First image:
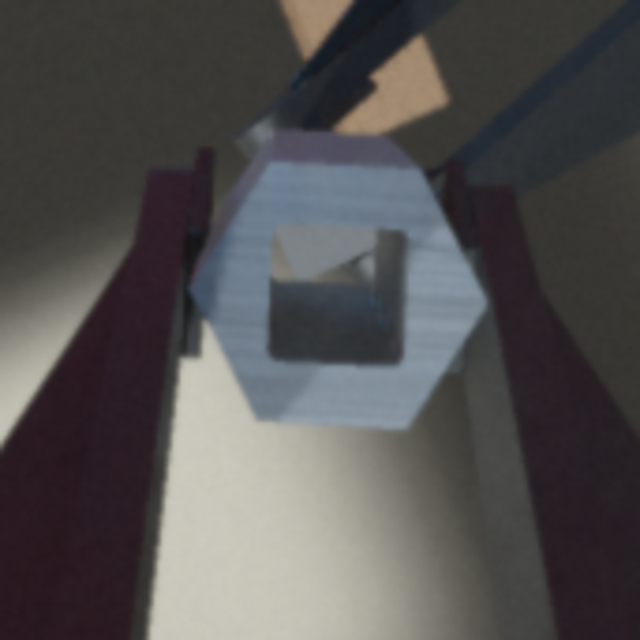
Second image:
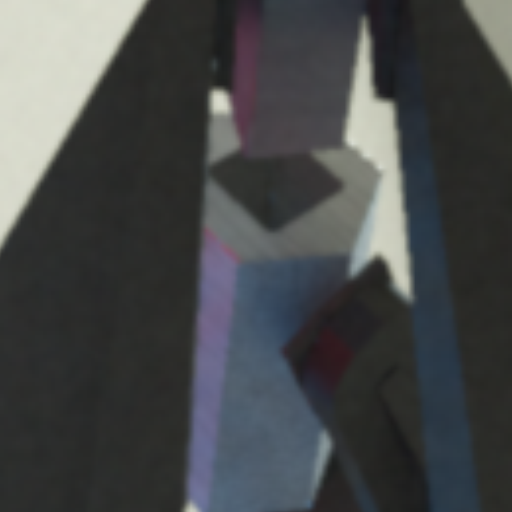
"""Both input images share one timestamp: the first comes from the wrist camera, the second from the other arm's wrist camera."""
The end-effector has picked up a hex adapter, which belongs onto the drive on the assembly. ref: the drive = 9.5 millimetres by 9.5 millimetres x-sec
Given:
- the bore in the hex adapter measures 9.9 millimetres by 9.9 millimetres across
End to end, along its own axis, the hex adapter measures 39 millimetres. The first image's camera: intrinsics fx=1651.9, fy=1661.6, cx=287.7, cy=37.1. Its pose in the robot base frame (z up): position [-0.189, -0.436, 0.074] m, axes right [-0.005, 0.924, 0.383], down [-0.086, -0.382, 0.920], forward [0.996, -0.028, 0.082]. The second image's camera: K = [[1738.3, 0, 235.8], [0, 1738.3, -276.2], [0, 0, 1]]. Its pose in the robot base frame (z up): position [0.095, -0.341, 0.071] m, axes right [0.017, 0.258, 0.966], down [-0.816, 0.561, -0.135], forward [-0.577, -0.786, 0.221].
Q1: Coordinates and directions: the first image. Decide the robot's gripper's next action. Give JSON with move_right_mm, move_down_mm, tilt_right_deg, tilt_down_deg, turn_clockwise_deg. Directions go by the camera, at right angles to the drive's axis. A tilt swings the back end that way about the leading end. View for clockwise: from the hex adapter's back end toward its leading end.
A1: {"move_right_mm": 0.0, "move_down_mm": 0.0, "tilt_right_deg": 0, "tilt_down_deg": 0, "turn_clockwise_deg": -28}
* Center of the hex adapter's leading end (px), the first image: (323, 229)
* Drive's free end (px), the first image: (321, 220)
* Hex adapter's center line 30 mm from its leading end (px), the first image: (334, 277)
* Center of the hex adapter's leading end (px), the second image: (275, 177)
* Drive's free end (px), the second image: (283, 115)
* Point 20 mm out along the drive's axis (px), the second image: (264, 264)
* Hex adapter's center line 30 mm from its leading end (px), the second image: (247, 381)
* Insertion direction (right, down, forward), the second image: [0.08, -0.85, -0.53]
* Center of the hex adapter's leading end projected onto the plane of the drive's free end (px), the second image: (283, 115)
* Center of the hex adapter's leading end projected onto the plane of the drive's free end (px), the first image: (321, 220)
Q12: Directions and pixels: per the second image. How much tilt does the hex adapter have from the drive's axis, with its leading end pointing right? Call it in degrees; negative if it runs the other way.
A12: 0
